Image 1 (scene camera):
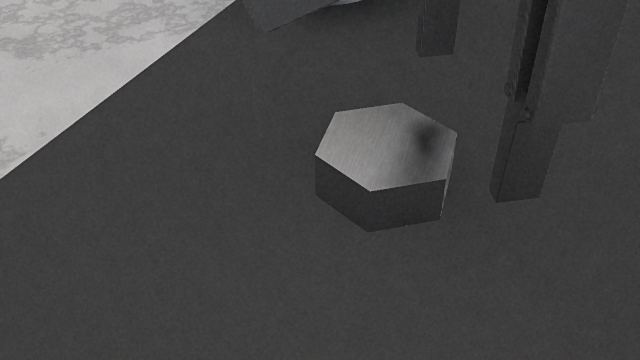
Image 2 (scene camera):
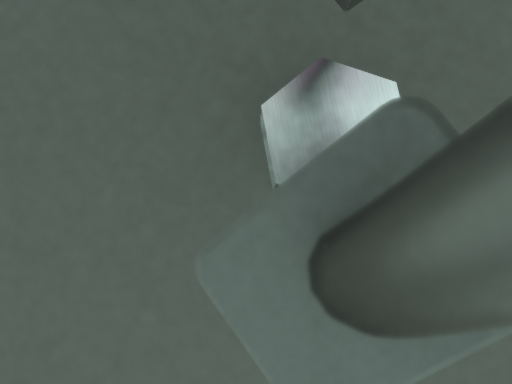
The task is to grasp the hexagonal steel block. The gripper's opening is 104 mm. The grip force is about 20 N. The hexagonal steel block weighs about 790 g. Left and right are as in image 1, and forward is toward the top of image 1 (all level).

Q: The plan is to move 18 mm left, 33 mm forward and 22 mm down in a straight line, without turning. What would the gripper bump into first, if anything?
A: Nothing
